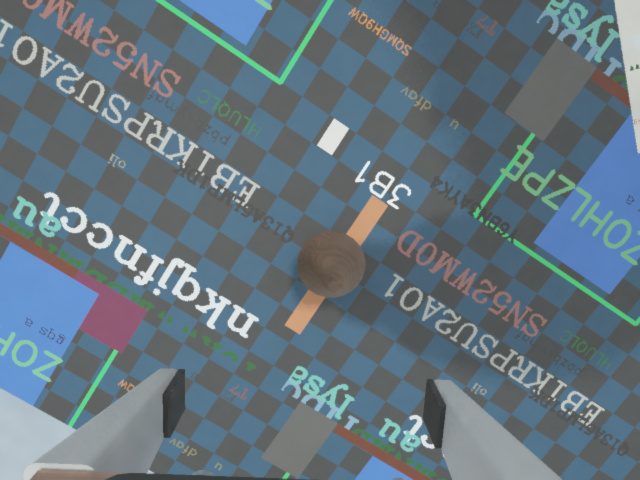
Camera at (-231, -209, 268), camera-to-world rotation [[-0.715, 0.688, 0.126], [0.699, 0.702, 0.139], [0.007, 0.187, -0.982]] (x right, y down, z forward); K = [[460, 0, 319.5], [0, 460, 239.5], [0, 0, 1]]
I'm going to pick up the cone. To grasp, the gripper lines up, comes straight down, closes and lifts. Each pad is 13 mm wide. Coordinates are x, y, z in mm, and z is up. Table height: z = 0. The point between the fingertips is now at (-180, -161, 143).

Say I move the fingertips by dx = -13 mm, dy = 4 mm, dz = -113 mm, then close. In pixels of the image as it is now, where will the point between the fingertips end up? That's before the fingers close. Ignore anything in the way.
(333, 273)

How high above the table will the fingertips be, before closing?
30 mm

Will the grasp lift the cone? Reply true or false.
true

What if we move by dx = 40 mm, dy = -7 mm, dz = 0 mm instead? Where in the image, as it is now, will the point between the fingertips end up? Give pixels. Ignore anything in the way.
(196, 461)

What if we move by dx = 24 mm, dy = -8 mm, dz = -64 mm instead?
(257, 341)

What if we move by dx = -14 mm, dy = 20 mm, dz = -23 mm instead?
(376, 372)

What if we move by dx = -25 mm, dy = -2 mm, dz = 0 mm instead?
(360, 334)
